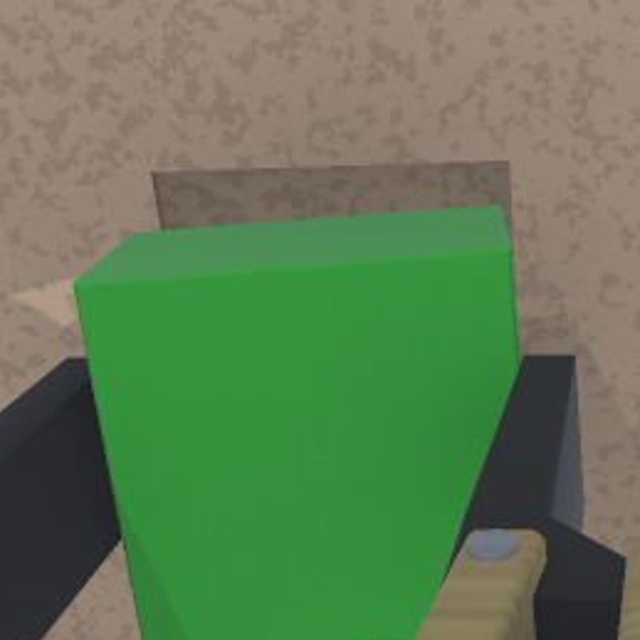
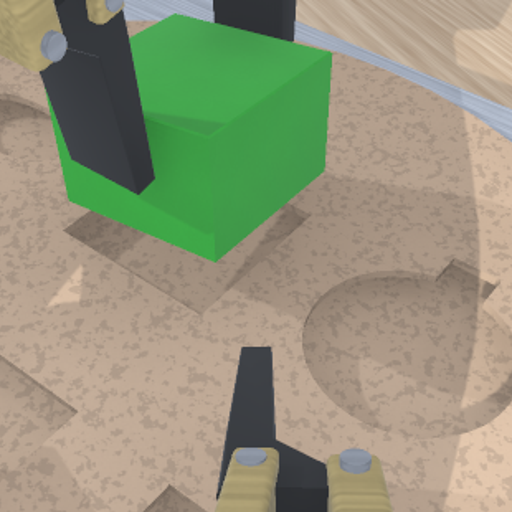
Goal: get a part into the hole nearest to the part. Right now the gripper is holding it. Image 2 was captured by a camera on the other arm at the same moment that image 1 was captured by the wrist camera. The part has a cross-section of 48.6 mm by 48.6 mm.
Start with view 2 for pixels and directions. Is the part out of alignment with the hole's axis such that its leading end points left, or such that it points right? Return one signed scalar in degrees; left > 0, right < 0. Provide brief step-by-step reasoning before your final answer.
Leading end at (197, 187)
30 mm back along its center line: (190, 75)
If it were straight, that would be at (197, 83)
The difference has a component of 7.5 px left
At about 4.23 px/mm, that's 7.5 / 4.23 = 1.8 mm
Its back end leans asin(1.8 / 30) = 3° that way, so its leading end points right
=> -3

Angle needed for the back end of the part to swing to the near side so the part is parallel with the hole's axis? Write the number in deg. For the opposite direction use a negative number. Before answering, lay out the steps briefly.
Leading end at (197, 187)
30 mm back along its center line: (190, 75)
If it were straight, that would be at (197, 83)
The difference has a component of 9.0 px to the far side
At about 2.39 px/mm, that's 9.0 / 2.39 = 3.8 mm
Its back end leans asin(3.8 / 30) = 7° that way, so its leading end points to the near side
=> 7

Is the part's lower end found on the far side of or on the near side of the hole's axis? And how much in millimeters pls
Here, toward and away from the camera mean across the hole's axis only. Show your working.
View 2: leading end at (197, 187), hole at (188, 222)
View 1: leading end at (341, 391), hole at (348, 332)
Let g be the gap along the axis, d the offset away from view 2's camera, and s the offset to the right in view 2
s ≈ 2.7 mm
In view 2 it looks 9.2 mm out along the axis: 0.76 g + 0.66 d - 0.01 s = 9.2
In view 1 it looks 8.2 mm out along the axis: 0.39 g - 0.81 d + 0.44 s = 8.2
Solving: g = 13.9 mm, d = -2.0 mm
=> 2.0 mm to the near side

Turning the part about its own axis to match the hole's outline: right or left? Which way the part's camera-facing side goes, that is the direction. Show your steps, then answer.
Across its leading end, its midline runs from (129, 161) to (273, 215)
Matched to the hole, that would run from (131, 160) to (272, 216)
So it's rolled about 2° right
=> left
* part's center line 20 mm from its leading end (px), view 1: (329, 437)
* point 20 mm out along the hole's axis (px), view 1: (331, 387)
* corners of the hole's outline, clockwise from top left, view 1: (150, 172), (509, 160), (524, 475), (204, 487)
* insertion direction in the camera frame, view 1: [-0.04, -0.45, 0.89]
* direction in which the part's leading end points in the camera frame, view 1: [-0.10, -0.33, 0.94]
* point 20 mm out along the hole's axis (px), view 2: (187, 163)
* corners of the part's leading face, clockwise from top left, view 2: (68, 202), (183, 125), (324, 172), (215, 264)
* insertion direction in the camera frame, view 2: [-0.01, 0.58, 0.81]
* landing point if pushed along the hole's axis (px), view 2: (197, 227)
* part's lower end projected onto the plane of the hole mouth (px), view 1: (352, 353)
